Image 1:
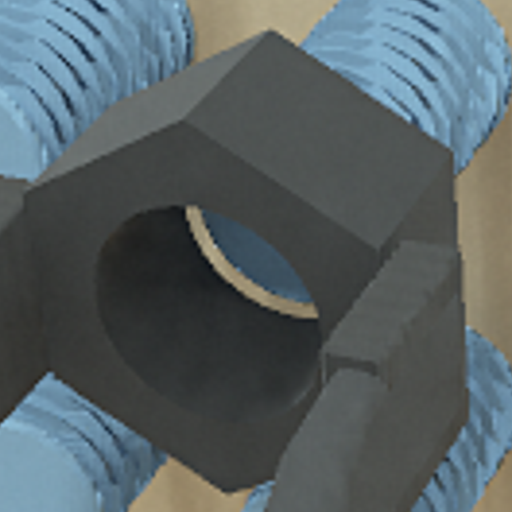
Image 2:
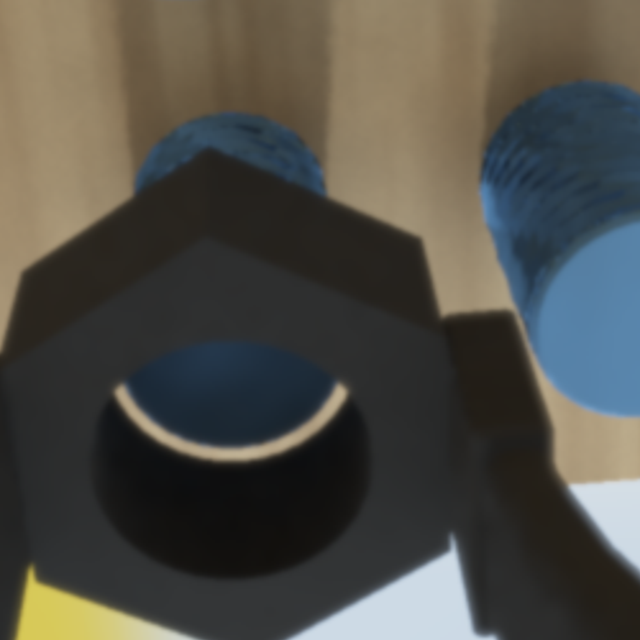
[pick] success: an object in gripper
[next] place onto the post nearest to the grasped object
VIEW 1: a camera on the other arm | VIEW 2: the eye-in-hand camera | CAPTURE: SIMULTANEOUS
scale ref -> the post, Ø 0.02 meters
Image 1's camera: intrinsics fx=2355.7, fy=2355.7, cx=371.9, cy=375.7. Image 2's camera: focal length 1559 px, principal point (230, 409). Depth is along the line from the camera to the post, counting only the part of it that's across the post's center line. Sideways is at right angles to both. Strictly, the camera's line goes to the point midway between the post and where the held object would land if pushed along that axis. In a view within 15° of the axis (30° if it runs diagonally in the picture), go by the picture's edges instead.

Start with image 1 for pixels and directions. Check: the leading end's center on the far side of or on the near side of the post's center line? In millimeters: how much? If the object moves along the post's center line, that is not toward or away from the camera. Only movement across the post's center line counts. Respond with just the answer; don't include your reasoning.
far side, 0.2 mm
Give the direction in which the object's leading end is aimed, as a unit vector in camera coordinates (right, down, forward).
[0.38, -0.54, 0.75]
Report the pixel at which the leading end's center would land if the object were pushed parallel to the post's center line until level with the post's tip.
(290, 216)
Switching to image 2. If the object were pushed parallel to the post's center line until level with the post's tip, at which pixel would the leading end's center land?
(231, 353)
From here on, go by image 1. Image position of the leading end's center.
(290, 217)
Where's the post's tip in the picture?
(291, 214)
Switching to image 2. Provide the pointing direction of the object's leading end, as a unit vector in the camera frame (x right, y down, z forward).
[0.00, -0.51, 0.86]
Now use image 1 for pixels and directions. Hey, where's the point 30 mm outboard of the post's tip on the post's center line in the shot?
(135, 400)
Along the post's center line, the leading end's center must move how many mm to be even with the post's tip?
0.2 mm
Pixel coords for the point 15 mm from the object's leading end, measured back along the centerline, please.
(216, 304)
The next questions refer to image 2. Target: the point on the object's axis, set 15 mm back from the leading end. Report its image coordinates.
(231, 451)
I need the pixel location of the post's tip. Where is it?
(230, 355)
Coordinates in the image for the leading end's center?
(231, 354)
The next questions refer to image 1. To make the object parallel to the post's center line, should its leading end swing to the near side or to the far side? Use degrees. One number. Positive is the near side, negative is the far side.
0
